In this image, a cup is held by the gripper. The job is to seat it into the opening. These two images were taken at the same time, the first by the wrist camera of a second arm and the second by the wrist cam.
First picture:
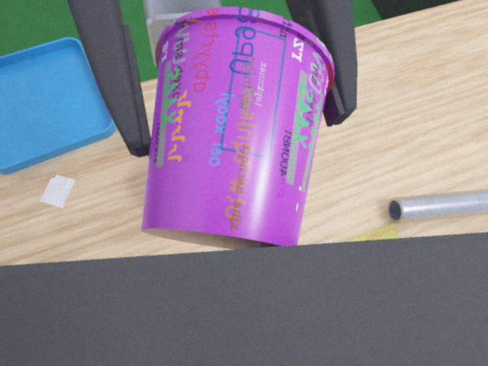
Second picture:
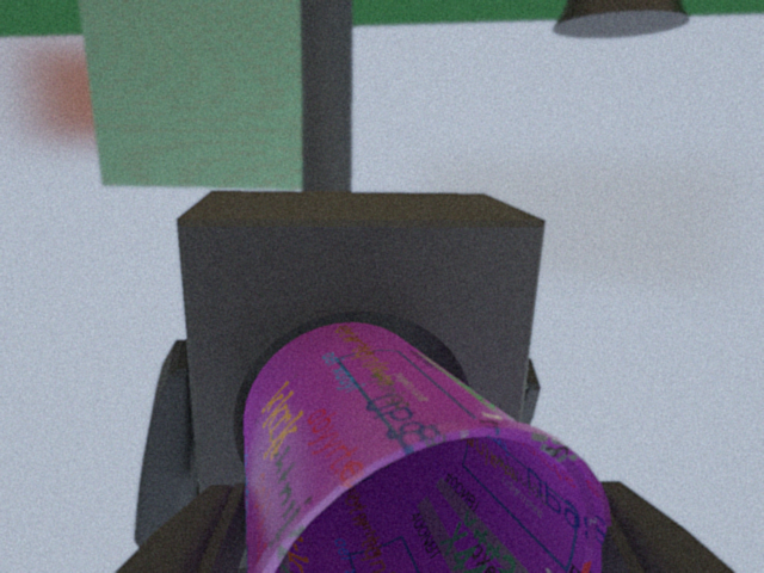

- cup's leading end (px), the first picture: x=219, y=242
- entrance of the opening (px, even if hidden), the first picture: x=236, y=257
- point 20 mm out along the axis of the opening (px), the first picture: x=231, y=179
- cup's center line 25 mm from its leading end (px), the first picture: x=232, y=154
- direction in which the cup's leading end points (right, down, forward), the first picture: [-0.13, 0.96, -0.26]
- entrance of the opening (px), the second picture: x=356, y=423
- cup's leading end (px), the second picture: x=340, y=411
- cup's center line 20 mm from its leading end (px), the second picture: x=369, y=465
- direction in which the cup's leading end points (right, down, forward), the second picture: [-0.33, -0.29, 0.90]
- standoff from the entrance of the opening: 4.3 mm
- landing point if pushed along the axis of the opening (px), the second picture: x=339, y=401
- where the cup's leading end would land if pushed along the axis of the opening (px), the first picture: x=220, y=259
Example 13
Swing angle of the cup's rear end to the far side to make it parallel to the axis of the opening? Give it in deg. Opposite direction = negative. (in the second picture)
-2
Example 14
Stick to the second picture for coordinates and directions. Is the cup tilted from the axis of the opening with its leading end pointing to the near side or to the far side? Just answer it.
near side
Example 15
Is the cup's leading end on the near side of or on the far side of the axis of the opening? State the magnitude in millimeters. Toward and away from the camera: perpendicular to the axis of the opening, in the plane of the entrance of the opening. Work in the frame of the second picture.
6.4 mm to the near side
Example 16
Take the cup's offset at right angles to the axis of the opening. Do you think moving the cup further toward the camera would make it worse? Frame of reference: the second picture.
Yes
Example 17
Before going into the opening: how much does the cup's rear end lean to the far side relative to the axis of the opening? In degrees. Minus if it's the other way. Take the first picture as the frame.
1
